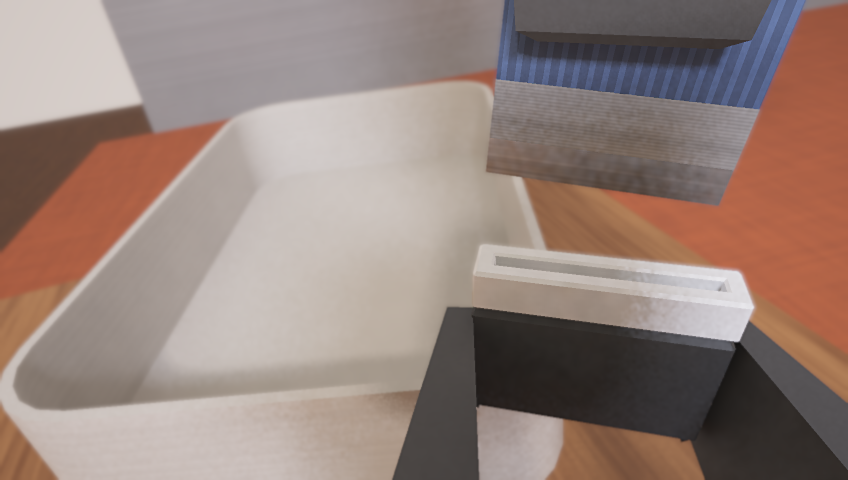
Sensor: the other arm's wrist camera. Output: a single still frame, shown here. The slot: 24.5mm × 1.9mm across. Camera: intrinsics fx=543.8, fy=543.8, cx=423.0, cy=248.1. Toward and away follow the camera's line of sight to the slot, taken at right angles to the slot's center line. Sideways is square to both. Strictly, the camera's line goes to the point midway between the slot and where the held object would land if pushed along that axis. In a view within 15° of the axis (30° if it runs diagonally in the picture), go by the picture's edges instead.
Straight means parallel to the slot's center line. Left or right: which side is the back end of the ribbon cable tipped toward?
Right

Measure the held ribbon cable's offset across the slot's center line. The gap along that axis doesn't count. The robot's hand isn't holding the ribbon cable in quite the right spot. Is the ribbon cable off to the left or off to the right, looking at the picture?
It's off to the left.

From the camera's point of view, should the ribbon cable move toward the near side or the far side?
Toward the near side.
